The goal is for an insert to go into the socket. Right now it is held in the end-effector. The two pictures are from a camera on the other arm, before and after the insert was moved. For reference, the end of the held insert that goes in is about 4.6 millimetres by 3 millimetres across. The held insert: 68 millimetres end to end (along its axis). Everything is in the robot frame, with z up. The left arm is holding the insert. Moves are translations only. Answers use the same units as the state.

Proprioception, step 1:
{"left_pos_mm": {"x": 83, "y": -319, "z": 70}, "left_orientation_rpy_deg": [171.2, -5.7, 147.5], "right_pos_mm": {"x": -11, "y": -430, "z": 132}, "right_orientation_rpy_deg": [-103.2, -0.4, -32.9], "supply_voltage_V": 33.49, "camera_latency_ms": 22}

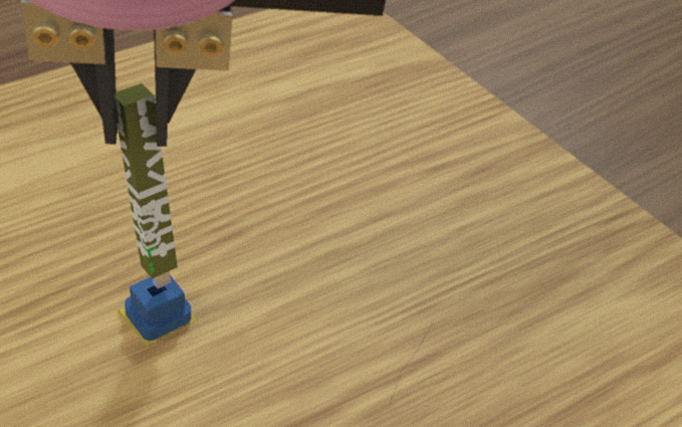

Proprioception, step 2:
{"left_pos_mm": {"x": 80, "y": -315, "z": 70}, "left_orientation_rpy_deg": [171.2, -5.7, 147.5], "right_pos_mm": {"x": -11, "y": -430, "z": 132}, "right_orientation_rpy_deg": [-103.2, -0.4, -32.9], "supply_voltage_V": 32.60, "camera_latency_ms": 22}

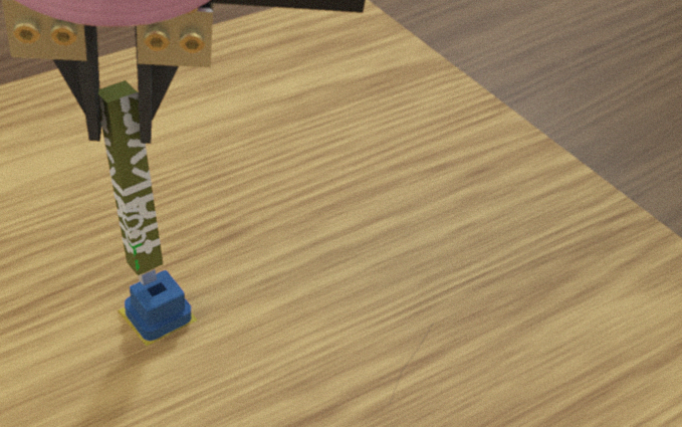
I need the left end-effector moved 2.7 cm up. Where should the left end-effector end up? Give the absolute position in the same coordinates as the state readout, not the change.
{"x": 80, "y": -315, "z": 97}
